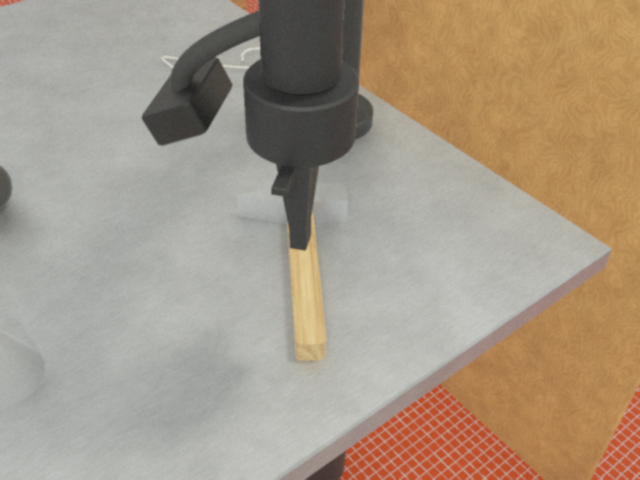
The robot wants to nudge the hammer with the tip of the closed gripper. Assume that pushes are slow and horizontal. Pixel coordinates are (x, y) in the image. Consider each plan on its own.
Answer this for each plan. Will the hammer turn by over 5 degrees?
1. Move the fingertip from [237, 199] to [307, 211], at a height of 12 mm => Yes
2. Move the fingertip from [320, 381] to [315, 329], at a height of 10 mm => No
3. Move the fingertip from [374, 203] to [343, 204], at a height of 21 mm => No
